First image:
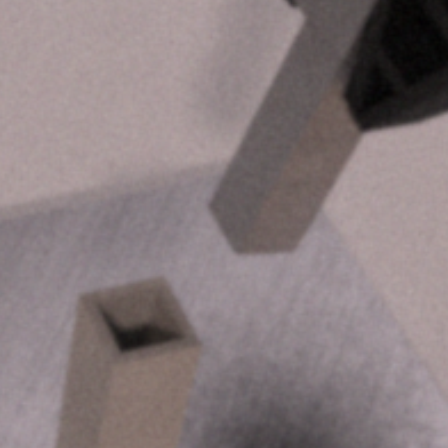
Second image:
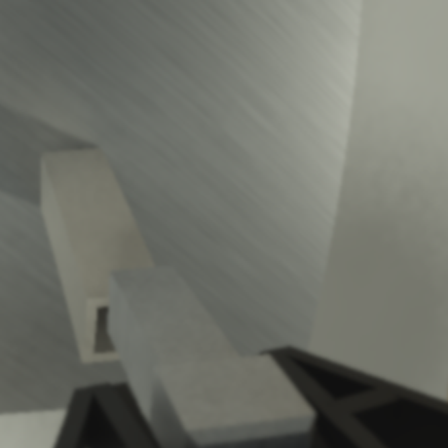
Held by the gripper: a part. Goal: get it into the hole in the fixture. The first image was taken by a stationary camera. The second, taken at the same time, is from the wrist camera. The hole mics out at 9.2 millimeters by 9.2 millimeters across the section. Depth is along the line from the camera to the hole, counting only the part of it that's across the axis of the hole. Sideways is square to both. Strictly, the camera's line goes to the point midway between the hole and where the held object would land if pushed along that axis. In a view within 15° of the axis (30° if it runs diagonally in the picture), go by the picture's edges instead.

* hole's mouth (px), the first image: (139, 319)
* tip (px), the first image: (249, 231)
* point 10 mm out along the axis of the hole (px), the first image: (149, 271)
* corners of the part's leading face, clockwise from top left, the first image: (205, 208), (263, 207), (293, 254), (234, 257)
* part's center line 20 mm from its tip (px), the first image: (312, 116)
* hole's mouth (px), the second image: (123, 328)
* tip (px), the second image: (139, 297)
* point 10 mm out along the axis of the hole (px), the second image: (136, 369)
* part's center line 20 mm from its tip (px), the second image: (175, 360)
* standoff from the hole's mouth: 11.8 mm
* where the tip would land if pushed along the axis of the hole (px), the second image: (121, 251)
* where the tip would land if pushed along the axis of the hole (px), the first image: (234, 289)

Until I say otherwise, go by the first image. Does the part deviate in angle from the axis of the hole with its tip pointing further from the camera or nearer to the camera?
nearer

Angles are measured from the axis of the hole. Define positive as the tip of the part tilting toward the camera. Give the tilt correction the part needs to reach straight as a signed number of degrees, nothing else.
-8.9

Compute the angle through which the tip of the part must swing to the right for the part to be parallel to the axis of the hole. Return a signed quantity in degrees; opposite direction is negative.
11.1

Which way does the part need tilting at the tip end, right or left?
Right

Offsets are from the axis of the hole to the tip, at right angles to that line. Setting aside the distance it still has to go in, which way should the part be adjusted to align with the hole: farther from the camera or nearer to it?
Nearer

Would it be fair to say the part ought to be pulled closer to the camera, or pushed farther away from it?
pulled

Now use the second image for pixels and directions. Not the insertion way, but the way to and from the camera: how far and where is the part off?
13.9 mm too close to the camera

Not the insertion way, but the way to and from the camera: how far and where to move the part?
13.9 mm farther from the camera

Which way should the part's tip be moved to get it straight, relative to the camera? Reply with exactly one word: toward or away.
toward

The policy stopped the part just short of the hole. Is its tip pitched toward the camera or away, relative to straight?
Its tip is pitched away from the camera.
